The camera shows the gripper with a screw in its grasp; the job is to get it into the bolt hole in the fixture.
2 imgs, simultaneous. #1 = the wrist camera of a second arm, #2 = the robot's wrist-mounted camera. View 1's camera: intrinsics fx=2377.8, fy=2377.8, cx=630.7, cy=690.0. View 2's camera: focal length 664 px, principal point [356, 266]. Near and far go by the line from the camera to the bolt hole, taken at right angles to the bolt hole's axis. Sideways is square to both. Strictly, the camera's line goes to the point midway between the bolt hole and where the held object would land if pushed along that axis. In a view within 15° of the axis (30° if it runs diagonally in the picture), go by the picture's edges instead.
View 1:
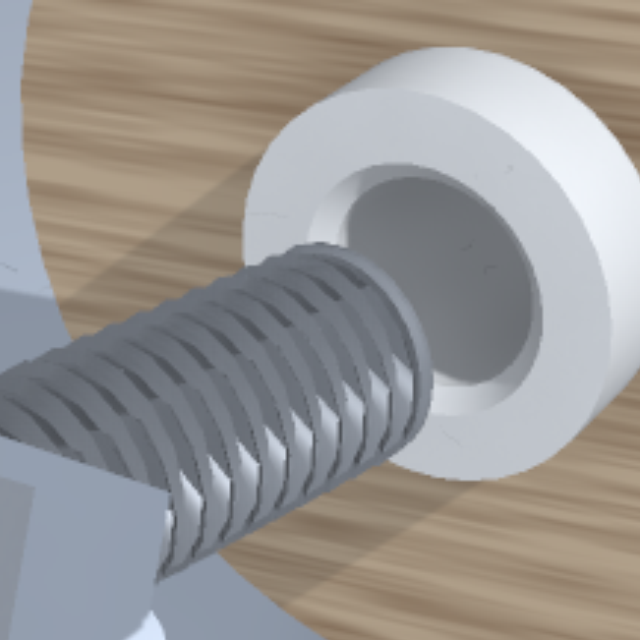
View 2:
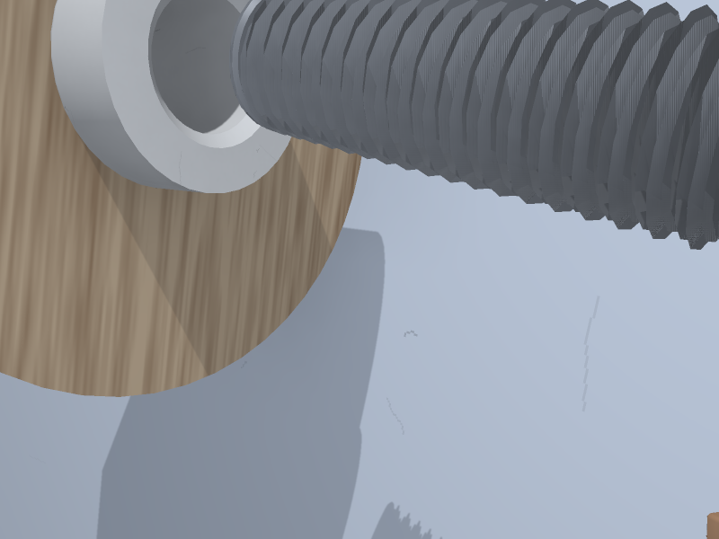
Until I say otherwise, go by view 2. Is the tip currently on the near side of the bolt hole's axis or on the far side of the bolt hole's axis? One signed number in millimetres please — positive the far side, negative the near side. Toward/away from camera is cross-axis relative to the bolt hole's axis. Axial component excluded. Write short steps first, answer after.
View 2: tip at [284, 58], bolt hole at [218, 63]
View 1: tip at [350, 349], bolt hole at [422, 292]
Let g be the gap along the axis, d the offset away from view 2's camera, and s the offset downward in view 2
s ≈ 0.0 mm
In view 2 it looks 8.7 mm out along the axis: 0.67 g + 0.74 d = 8.7
In view 1 it looks 0.0 mm across the axis (down is positive): 0.91 d - 0.41 s = 0.0
Solving: g = 13.0 mm, d = 0.0 mm
Answer: 0.0
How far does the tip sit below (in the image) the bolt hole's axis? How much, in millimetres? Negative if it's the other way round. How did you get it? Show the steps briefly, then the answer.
Tip at [284, 58], bolt hole at [218, 63]
Gap along the axis ≈ 13.0 mm
Pushed straight in, it lands at [218, 63]
Its miss has a component of 0.3 px toward the top of the picture
Scale that way ≈ 7.2 px/mm
Offset = 0.3 / 7.2 = 0.0 mm
Answer: 0.0
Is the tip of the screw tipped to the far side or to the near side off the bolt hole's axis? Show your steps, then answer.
If it were straight, the screw would be seen about 48° from end-on
It's seen about 42° from end-on
Its tail end leans 48 - 42 = 6° to the near side, so its tip points to the far side
Answer: far side
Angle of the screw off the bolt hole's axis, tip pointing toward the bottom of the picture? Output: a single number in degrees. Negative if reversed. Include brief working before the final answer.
Tip at [284, 58]
50 mm back along its center line: [660, 123]
If it were straight, that would be at [691, 32]
The difference has a component of 87.5 px toward the bottom of the picture
At about 11.58 px/mm, that's 87.5 / 11.58 = 7.6 mm
Its tail end leans asin(7.6 / 50) = 9° that way, so its tip points toward the top of the picture
Answer: -9
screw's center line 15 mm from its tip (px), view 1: [231, 406]
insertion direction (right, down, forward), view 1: [0.41, -0.51, 0.75]
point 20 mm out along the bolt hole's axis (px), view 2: [324, 56]
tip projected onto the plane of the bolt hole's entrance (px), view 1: [422, 292]
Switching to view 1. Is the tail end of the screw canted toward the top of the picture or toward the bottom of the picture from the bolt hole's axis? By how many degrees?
9 deg up
